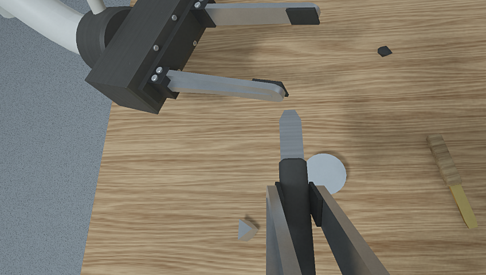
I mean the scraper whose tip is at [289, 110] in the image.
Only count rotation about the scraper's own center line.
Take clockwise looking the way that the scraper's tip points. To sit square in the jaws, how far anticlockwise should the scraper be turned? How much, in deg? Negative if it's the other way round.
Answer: -7
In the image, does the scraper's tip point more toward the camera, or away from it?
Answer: Away
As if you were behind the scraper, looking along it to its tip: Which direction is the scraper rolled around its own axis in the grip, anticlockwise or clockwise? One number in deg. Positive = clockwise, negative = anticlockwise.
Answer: -7
